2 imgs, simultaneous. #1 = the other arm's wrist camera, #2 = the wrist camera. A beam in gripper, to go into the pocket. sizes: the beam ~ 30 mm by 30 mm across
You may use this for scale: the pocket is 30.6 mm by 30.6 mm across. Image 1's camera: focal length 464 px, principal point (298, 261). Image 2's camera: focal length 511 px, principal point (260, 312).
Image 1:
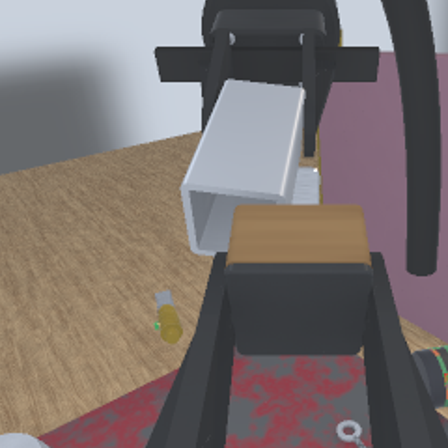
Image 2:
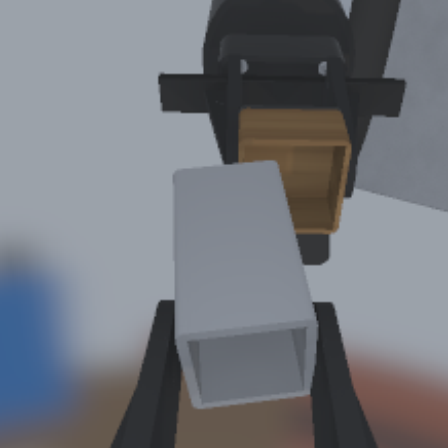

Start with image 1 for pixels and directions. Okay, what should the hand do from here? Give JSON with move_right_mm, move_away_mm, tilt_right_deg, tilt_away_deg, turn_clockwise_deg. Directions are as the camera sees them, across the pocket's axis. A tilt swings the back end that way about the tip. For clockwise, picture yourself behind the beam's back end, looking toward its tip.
{"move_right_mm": 19.3, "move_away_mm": -2.6, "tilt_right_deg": -6, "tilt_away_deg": 4, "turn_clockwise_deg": 4}

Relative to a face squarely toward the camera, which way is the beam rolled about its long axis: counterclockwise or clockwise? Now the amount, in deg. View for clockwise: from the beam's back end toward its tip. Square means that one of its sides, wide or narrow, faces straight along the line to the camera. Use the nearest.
Clockwise, 13.2°

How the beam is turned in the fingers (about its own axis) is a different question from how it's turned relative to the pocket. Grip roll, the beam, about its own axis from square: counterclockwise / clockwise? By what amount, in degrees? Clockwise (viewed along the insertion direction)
Counterclockwise, 3.7°
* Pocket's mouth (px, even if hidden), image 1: (298, 251)
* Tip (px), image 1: (234, 226)
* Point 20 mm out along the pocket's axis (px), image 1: (298, 207)
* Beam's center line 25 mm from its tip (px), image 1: (249, 175)
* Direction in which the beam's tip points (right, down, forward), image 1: [-0.11, 0.75, -0.65]
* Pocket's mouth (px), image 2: (291, 190)
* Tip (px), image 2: (229, 207)
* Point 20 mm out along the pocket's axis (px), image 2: (295, 227)
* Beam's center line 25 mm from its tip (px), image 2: (237, 264)
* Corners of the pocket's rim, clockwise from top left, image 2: (244, 144), (346, 146), (333, 229), (243, 228)
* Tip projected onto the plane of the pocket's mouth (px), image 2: (230, 187)
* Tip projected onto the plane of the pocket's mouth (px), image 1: (230, 252)

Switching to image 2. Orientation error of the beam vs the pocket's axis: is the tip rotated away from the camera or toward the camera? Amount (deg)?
Toward, 3.8°

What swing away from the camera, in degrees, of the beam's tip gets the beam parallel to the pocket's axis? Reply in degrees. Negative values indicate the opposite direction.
3.8

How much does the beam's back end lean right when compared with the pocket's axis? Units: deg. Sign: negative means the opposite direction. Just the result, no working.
6.0

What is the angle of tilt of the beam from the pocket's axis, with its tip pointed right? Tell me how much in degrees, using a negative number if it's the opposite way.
-6.0
